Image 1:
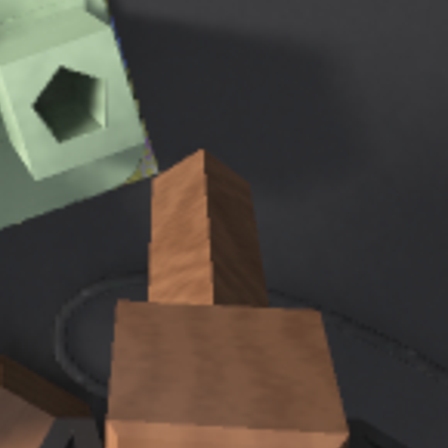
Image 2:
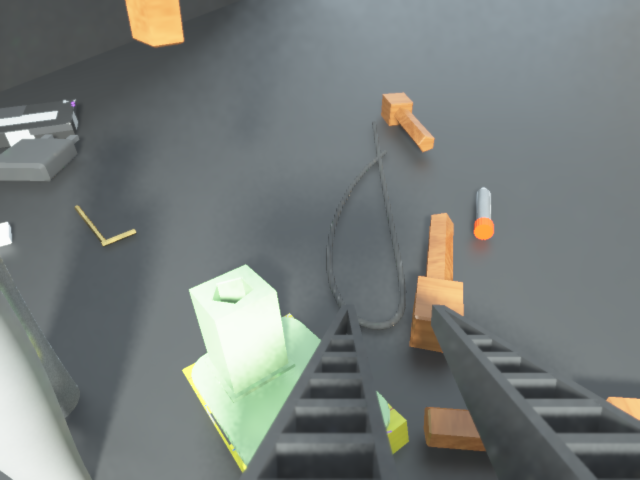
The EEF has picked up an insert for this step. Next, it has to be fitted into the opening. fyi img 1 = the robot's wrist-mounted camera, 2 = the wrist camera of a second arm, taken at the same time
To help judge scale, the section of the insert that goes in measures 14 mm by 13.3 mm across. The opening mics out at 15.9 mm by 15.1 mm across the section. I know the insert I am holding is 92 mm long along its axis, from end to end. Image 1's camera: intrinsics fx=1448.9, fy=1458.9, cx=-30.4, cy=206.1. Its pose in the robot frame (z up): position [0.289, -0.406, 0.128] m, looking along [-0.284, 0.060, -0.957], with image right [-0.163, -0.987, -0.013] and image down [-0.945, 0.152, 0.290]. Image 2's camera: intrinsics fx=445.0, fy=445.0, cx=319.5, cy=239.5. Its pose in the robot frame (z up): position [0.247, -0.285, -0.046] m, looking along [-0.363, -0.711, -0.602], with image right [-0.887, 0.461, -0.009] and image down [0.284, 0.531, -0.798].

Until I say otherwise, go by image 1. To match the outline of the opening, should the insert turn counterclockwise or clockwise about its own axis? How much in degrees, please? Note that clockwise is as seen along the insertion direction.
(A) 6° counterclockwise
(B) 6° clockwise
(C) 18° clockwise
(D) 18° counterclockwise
D
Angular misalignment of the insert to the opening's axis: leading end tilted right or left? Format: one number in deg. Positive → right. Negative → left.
+14
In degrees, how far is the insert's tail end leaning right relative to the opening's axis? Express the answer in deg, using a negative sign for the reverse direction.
-14
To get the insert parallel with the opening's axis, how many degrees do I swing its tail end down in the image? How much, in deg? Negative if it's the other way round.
-5
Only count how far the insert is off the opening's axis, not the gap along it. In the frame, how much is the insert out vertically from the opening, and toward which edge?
3.1 mm, toward the top edge
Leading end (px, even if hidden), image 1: (200, 194)
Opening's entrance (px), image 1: (73, 105)
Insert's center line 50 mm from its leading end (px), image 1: (208, 337)
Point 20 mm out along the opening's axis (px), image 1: (91, 124)
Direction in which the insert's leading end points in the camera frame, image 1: [0.13, -0.33, 0.93]
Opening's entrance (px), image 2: (231, 290)
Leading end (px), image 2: (161, 39)
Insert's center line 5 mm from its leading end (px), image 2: (158, 20)
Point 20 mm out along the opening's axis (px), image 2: (221, 246)
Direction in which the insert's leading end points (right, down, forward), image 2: [-0.07, 0.74, 0.67]
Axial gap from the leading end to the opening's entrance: 88.7 mm
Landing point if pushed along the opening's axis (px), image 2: (222, 288)
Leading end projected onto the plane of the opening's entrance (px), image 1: (86, 89)
